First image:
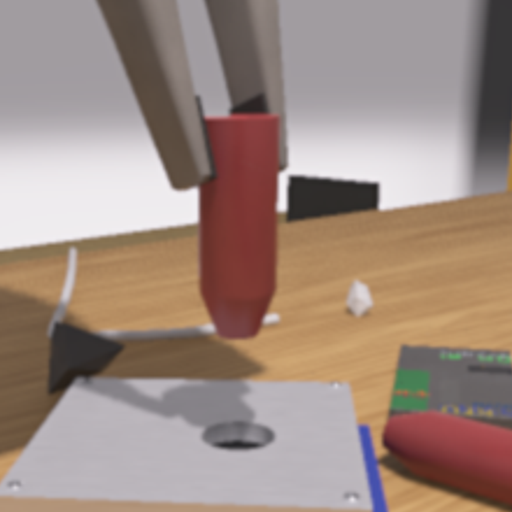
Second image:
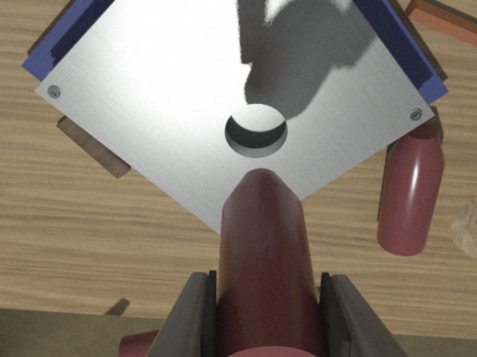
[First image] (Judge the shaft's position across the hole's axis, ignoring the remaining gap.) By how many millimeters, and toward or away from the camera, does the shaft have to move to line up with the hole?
1.5 mm toward the camera.
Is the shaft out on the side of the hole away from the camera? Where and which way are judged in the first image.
Yes
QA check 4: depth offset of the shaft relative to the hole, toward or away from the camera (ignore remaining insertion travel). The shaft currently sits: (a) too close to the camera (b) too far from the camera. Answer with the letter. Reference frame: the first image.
b
